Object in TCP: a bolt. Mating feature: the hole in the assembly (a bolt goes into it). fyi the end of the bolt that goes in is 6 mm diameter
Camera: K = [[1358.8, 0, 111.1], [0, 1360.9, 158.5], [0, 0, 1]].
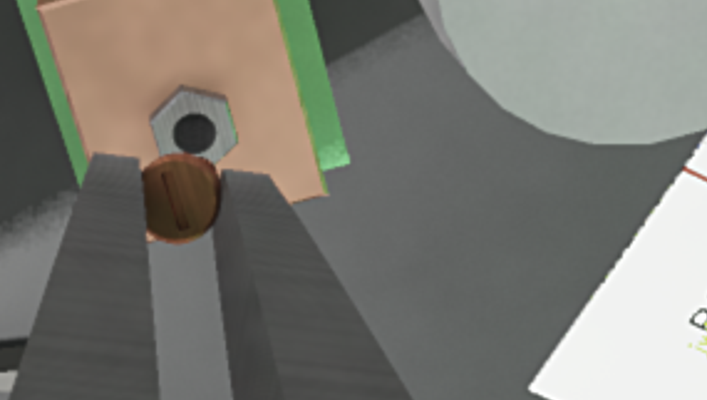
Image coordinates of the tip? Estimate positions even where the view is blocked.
x=198, y=175
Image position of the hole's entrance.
x=194, y=133
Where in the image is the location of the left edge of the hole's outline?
x=172, y=137
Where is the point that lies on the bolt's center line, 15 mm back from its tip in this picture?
x=185, y=189
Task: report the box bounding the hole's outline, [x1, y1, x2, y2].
[172, 113, 216, 154]
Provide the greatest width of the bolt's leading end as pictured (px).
40 px
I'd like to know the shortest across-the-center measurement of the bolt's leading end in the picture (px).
39 px
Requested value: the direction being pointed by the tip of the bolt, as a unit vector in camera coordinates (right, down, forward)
[0.18, -0.11, 0.98]
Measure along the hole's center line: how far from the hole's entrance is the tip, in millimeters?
15 mm
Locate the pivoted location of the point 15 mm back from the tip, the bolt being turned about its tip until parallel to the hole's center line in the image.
x=204, y=218
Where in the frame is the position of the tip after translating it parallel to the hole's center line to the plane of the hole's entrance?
x=192, y=139
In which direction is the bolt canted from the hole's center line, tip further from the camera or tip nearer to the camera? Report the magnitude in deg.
Further, 17.0 deg
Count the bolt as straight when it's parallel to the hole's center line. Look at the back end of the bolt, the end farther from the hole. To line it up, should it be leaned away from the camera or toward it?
Away
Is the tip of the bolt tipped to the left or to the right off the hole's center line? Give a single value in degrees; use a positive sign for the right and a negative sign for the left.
7.4
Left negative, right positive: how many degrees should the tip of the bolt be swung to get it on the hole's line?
-7.4°
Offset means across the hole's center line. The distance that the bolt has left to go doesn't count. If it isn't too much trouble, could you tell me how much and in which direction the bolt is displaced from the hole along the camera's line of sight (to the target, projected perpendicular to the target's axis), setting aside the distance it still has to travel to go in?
1 mm away from the camera
